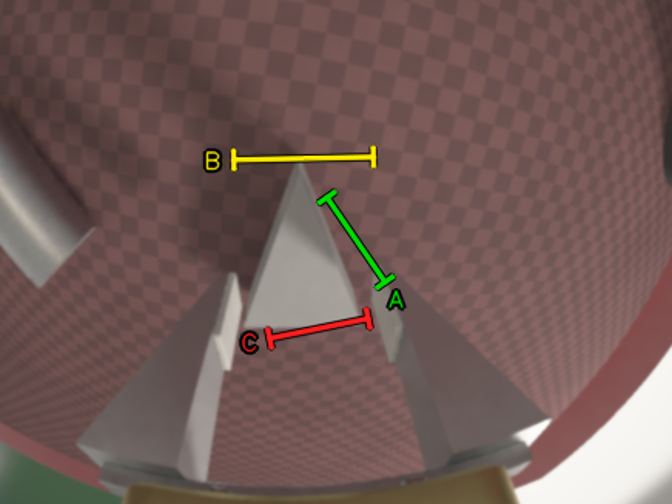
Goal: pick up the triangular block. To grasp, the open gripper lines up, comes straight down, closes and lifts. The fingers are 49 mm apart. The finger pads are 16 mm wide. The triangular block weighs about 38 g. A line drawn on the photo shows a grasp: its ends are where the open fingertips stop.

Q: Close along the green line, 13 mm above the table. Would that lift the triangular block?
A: No.
